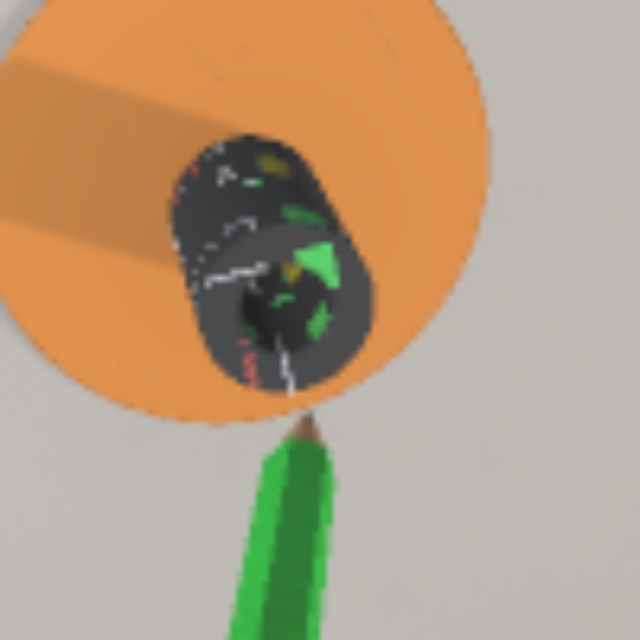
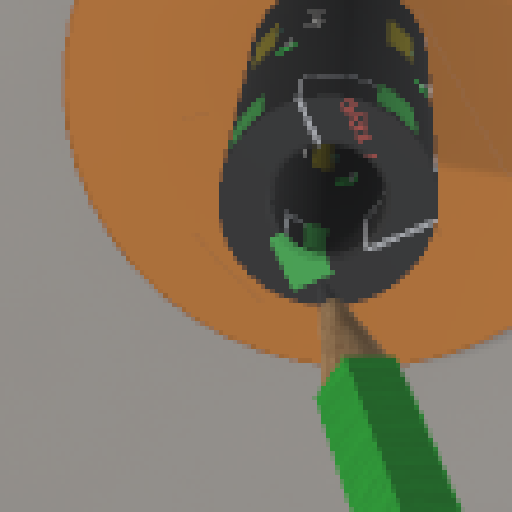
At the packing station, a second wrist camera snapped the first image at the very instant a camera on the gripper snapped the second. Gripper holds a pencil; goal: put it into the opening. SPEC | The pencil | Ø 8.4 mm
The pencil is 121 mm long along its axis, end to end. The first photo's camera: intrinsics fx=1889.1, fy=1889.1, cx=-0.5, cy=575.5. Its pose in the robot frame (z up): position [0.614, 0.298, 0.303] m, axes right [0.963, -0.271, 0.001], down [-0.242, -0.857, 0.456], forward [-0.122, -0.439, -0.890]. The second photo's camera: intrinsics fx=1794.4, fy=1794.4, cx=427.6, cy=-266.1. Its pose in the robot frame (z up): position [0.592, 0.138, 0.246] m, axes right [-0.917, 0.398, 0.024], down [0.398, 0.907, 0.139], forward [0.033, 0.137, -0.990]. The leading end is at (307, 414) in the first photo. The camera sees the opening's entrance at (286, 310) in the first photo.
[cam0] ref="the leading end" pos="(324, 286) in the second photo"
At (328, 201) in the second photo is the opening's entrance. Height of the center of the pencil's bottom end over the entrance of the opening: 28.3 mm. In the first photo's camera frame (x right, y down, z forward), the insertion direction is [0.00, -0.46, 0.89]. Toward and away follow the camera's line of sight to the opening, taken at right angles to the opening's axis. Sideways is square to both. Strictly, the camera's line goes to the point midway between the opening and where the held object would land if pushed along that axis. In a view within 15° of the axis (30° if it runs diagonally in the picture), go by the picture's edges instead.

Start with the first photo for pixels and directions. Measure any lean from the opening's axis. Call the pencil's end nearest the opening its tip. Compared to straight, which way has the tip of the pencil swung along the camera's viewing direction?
Away from the camera
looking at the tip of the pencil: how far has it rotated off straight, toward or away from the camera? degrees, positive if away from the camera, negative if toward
+7°
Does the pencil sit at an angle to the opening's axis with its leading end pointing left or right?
right
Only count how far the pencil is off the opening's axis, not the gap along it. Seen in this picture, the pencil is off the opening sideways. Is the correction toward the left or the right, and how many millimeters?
Toward the right, 2 mm
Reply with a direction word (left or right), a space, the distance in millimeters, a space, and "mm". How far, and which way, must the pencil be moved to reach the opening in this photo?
right 2 mm
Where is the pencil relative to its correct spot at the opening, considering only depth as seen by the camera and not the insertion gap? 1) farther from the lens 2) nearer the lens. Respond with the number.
1
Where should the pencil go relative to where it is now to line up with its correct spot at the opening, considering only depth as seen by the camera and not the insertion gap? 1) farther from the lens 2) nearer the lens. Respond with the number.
2
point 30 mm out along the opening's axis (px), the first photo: (320, 392)
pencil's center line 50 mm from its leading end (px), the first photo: (283, 578)
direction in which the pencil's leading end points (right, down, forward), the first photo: [0.19, -0.40, 0.90]
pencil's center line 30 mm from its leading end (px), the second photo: (390, 466)
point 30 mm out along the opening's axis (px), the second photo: (318, 331)
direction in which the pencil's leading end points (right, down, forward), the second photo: [-0.22, -0.16, 0.96]
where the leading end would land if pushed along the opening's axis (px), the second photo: (332, 170)
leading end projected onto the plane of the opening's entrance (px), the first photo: (277, 334)
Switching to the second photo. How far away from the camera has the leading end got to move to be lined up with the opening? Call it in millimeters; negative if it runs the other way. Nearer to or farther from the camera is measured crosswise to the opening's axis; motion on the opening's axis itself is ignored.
4
